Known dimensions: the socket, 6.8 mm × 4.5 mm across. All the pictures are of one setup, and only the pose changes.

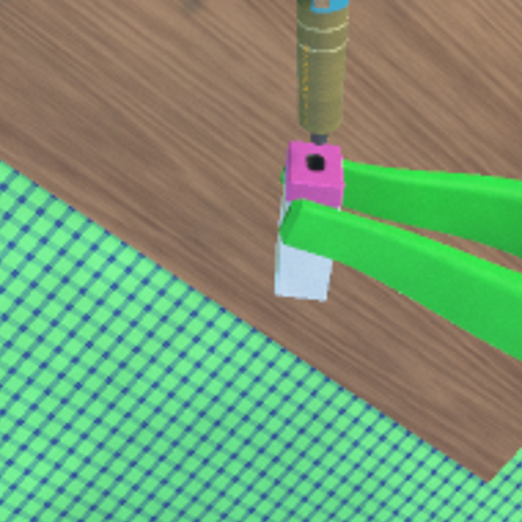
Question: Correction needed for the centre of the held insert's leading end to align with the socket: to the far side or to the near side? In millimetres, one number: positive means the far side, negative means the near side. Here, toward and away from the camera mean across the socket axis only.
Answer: 1.4

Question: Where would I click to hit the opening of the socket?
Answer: (315, 162)

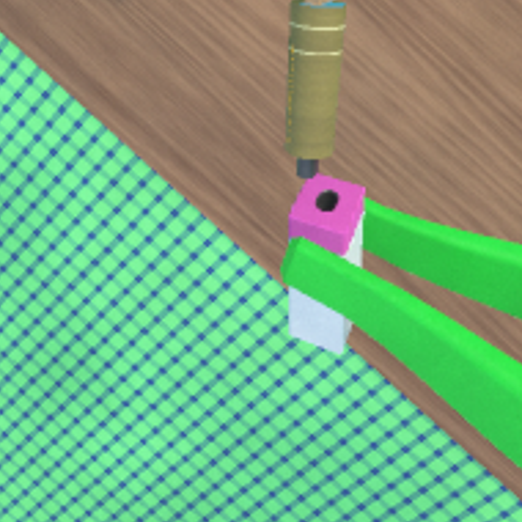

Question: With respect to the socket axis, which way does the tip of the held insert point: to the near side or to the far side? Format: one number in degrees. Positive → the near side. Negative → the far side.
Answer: 19

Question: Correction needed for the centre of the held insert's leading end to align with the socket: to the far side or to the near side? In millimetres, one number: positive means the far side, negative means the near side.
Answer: 3.1

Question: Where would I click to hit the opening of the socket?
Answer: (327, 200)

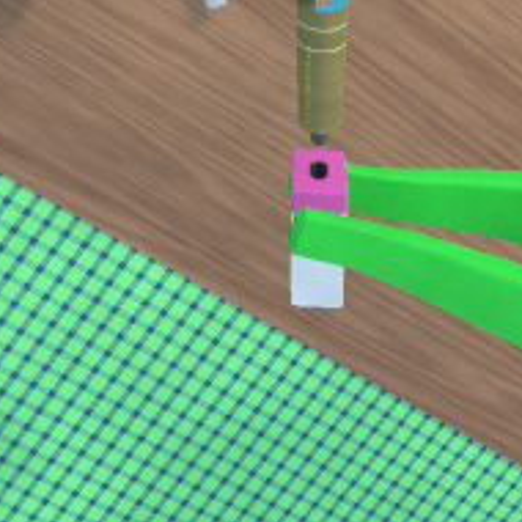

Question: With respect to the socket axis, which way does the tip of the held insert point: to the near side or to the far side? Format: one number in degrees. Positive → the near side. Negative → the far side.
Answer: 0

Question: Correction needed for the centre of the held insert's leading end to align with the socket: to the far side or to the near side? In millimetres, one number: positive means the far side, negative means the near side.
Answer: 0.0

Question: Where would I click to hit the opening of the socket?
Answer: (318, 169)

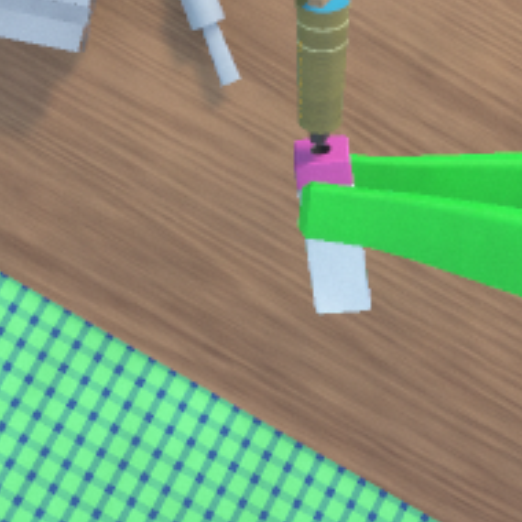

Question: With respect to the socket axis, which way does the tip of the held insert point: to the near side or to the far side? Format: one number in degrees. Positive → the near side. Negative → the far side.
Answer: -17

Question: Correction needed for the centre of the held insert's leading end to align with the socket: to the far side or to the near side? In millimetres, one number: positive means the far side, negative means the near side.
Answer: 3.8

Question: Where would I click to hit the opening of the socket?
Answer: (320, 149)

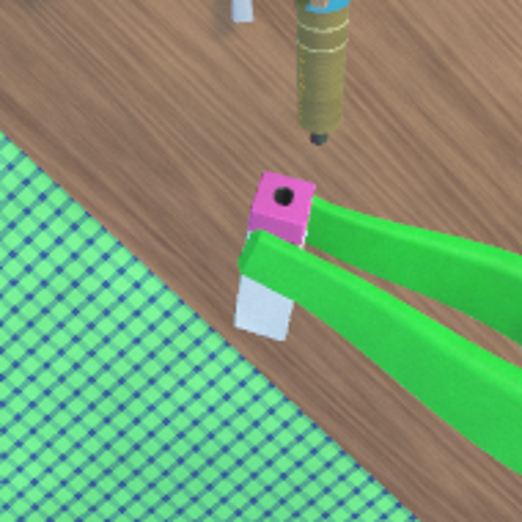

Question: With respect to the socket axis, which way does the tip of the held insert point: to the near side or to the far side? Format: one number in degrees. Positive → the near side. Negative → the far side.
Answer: -3

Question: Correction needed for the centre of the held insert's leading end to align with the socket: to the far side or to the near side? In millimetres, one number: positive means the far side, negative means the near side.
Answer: -5.4

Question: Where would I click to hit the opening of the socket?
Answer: (283, 195)

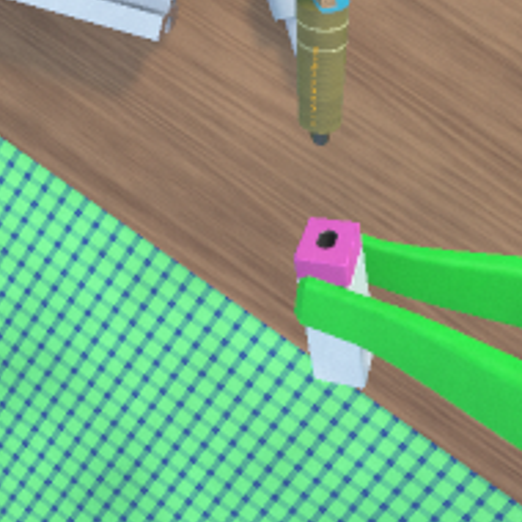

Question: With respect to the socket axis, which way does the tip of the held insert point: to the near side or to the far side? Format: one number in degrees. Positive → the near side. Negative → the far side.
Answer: -6

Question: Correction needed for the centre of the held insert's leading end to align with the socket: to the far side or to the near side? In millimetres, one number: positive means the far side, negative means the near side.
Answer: -2.8

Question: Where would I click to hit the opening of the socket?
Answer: (327, 239)

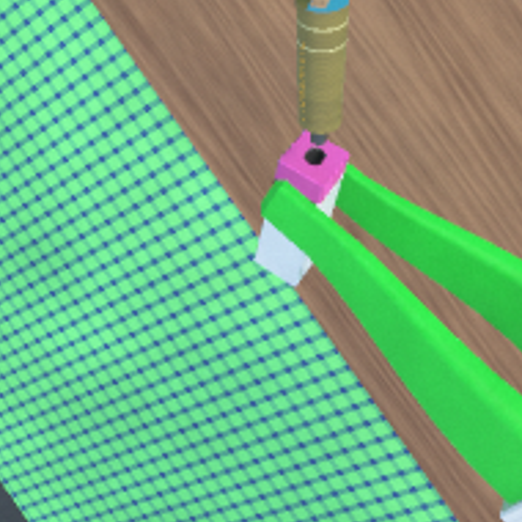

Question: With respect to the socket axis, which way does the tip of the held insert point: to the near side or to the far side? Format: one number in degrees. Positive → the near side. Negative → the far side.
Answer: 2

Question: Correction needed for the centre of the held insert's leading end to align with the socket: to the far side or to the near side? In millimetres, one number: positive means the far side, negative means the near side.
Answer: 6.1

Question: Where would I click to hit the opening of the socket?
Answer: (315, 156)

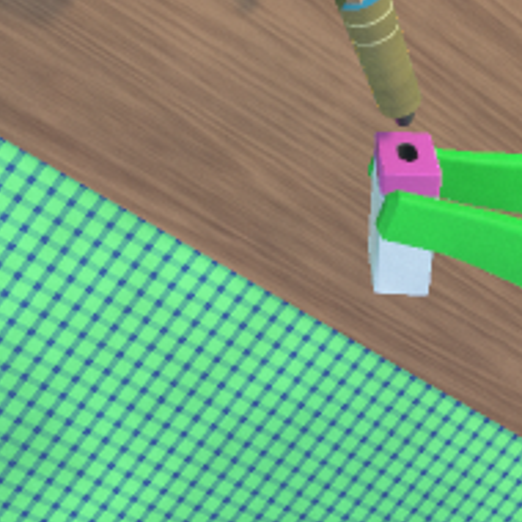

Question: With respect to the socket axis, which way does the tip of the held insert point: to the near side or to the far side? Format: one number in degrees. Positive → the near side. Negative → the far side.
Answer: -9

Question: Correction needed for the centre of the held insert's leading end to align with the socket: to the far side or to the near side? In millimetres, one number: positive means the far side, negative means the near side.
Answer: -5.9

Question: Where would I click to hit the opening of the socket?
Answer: (407, 151)
